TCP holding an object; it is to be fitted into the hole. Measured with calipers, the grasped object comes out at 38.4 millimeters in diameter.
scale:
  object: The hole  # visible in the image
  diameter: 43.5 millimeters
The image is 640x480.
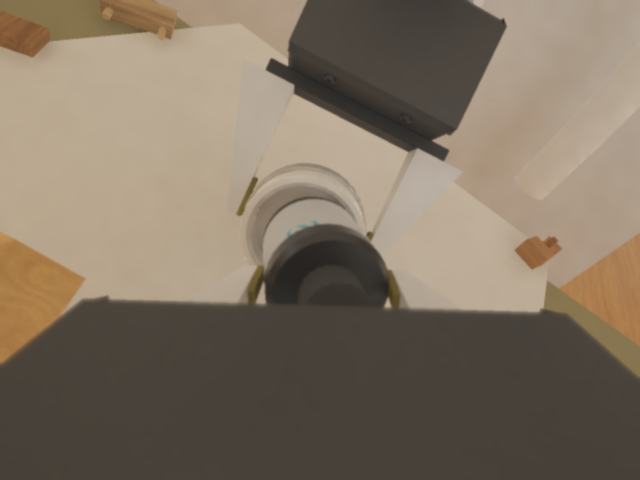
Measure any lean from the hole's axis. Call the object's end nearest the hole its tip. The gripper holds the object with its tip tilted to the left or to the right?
The tip is tilted to the left.

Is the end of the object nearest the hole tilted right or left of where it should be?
left

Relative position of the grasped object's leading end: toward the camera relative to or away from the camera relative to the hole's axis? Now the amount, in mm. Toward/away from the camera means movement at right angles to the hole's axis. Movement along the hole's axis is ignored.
0.7 mm toward

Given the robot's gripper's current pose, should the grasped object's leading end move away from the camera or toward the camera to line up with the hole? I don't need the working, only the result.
away

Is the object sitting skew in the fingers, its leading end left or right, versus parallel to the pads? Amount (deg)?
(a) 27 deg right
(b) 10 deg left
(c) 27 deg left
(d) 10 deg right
b
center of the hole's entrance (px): (302, 238)
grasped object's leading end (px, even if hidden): (310, 241)
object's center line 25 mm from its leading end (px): (319, 265)
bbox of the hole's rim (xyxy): [250, 186, 354, 285]
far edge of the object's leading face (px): (304, 279)
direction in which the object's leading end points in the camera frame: [-0.15, -0.34, 0.93]
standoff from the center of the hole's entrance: 3.6 mm
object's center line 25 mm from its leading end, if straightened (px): (307, 265)
